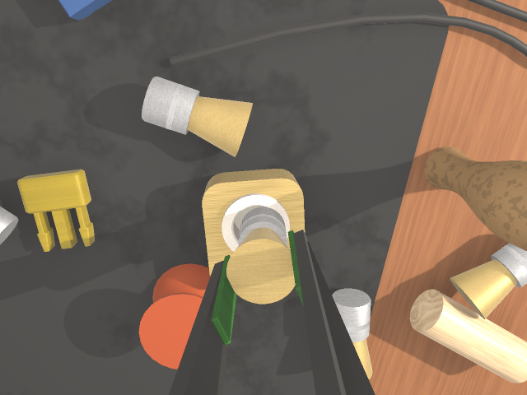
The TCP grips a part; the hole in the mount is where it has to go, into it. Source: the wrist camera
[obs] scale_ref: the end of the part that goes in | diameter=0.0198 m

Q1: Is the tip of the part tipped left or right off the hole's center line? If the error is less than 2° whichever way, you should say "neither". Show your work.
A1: Tip at (263,227)
30 mm back along its center line: (262,256)
If it were straight, that would be at (267,254)
The difference has a component of 4.8 px left
At about 2.65 px/mm, that's 4.8 / 2.65 = 1.8 mm
Its rear end leans asin(1.8 / 30) = 3° that way, so its tip points right
Answer: Right
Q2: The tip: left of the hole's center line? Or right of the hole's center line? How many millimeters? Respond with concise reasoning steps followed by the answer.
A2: Tip at (263,227), hole at (255,227)
Gap along the axis ≈ 0.7 mm
Pushed straight in, it lands at (262,226)
Its miss has a component of 7.1 px right
Scale that way ≈ 2.23 px/mm
Offset = 7.1 / 2.23 = 3.2 mm
Answer: 3.2 mm right
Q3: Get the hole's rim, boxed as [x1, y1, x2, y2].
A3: [233, 206, 278, 248]
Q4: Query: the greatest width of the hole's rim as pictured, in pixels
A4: 45
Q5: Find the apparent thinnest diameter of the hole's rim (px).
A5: 42
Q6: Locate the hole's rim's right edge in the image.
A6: (278,224)
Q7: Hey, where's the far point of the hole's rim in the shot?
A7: (258,248)
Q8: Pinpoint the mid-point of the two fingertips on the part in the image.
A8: (263,253)
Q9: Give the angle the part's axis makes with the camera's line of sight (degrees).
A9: 21
